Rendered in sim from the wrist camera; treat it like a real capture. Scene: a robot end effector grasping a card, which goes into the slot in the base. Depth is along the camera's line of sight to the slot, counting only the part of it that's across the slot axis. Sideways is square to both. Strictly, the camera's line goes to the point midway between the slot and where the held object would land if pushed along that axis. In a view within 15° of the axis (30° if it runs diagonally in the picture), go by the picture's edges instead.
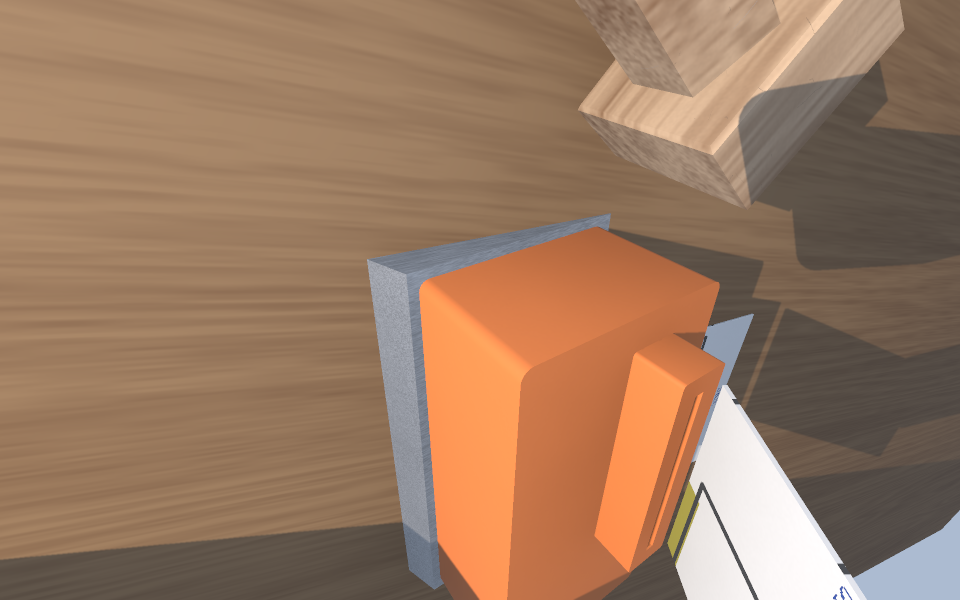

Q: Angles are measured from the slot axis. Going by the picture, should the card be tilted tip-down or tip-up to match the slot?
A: tip-down
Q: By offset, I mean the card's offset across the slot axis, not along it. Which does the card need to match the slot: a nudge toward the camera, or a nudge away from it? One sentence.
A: It needs a nudge away from the camera.
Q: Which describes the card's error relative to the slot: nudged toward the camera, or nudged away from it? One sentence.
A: It's nudged toward the camera.
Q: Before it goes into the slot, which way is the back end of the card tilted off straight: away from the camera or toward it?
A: The back end is tilted 22.3° toward the camera.
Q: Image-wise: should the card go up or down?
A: Down
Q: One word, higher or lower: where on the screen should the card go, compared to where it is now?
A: lower
